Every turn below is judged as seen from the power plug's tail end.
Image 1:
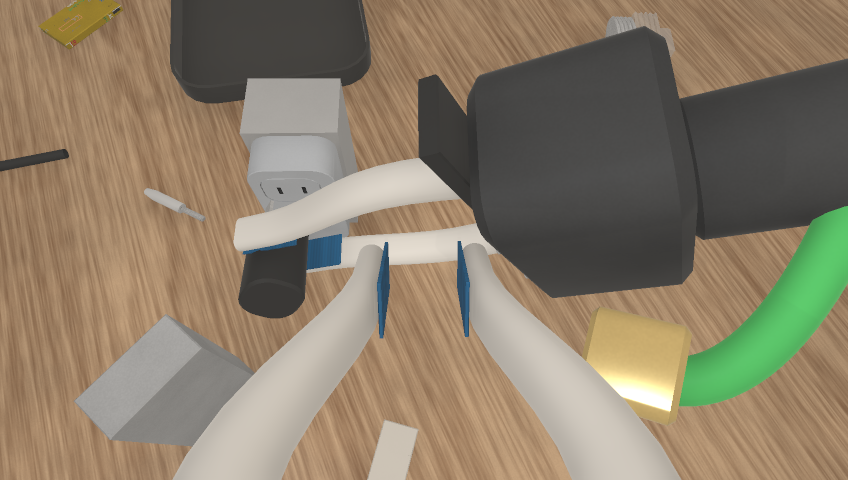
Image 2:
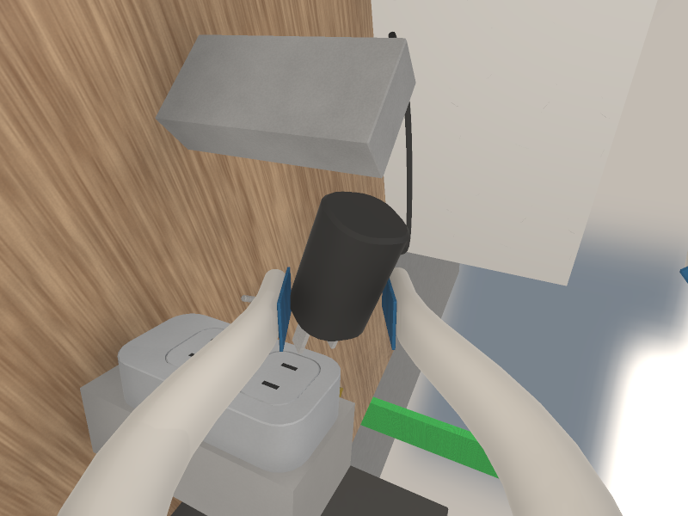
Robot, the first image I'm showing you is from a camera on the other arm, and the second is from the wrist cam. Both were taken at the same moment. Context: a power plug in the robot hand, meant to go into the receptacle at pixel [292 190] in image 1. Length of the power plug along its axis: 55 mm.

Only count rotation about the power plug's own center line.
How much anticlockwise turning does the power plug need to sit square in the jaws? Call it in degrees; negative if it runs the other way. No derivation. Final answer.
-25

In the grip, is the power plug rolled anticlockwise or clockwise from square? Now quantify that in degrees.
anticlockwise, 25°
